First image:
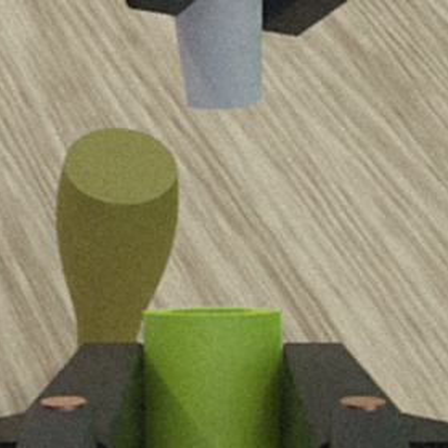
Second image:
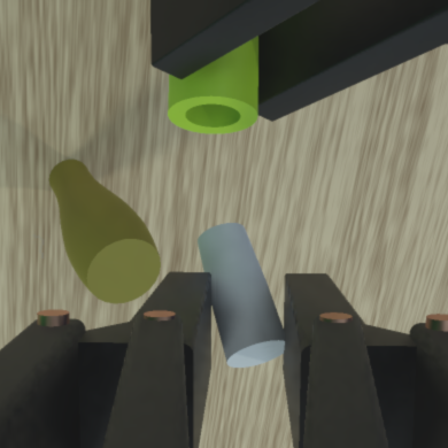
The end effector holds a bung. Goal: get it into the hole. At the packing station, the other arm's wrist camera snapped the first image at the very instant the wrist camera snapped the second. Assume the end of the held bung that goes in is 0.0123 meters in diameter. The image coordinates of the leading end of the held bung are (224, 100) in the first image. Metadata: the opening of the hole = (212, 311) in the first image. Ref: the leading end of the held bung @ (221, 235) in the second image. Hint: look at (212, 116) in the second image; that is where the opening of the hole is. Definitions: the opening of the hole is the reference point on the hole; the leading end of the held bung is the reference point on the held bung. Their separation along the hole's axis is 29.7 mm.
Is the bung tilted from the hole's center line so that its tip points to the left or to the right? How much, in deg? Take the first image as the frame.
4.6 degrees right
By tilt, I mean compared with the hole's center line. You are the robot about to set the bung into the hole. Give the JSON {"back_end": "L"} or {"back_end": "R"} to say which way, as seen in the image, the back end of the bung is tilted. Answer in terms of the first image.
{"back_end": "L"}
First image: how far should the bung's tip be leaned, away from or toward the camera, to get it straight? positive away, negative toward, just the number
-18.8°
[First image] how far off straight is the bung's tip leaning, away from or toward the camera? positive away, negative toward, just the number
+18.8°
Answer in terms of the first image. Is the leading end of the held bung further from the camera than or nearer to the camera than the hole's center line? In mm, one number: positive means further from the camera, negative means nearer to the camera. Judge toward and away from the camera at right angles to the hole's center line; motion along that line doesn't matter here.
-5.4
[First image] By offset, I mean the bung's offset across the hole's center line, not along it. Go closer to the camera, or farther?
Farther.
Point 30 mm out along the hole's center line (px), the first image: (210, 102)
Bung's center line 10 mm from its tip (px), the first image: (218, 27)
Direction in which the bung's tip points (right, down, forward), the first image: [0.09, 0.90, 0.43]
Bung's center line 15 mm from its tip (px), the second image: (240, 298)
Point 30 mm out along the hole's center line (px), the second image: (210, 243)
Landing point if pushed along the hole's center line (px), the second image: (223, 106)
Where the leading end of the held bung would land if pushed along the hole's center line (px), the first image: (226, 313)
